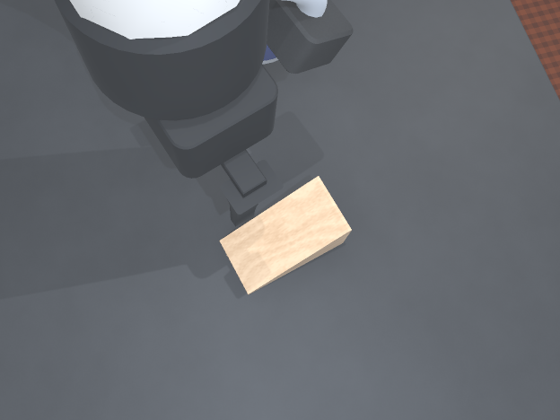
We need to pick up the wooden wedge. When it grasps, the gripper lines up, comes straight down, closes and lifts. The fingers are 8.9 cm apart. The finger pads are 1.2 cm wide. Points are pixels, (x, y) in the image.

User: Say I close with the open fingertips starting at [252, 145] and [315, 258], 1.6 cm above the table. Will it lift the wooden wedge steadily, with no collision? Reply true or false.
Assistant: true
